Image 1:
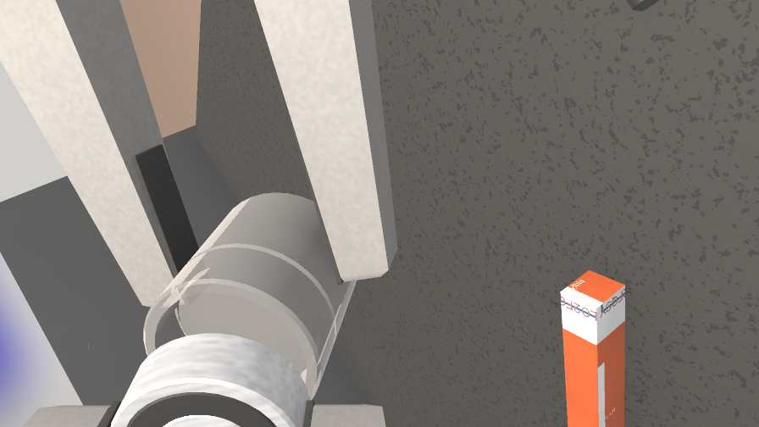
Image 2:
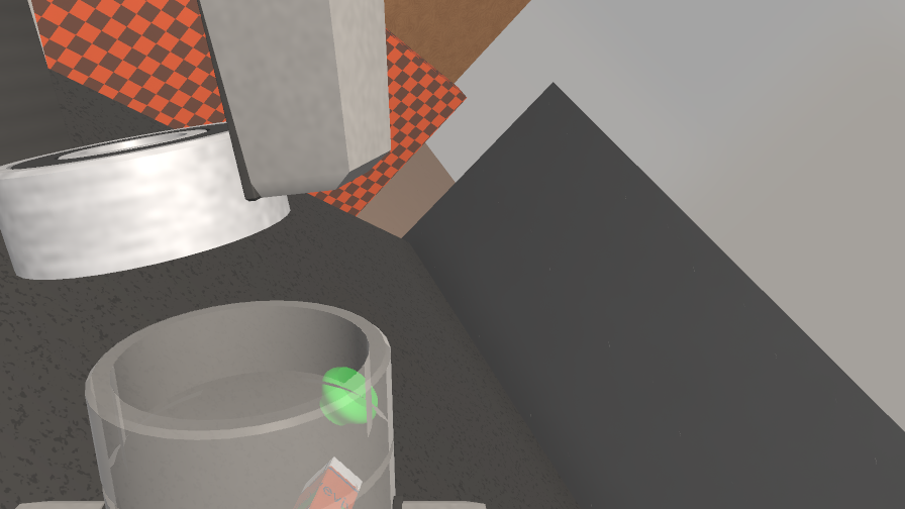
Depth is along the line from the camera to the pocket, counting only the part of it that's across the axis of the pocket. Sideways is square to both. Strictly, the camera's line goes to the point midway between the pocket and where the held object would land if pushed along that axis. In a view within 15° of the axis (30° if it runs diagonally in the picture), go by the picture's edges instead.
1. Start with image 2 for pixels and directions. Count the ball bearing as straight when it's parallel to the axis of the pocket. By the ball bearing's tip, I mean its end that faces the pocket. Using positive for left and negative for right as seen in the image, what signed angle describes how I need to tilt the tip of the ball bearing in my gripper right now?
8°
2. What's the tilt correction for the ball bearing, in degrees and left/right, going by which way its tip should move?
8° left
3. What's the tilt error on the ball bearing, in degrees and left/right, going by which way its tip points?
8° right
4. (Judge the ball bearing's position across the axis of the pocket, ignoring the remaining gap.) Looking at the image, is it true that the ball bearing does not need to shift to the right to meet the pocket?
No
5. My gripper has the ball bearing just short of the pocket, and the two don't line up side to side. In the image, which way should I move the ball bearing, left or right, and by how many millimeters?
Right, 4.7 mm
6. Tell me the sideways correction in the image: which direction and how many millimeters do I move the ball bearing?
Right, 4.7 mm
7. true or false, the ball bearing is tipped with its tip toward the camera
true
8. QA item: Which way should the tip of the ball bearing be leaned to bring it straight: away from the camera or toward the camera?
The tip should be leaned 6° away from the camera.
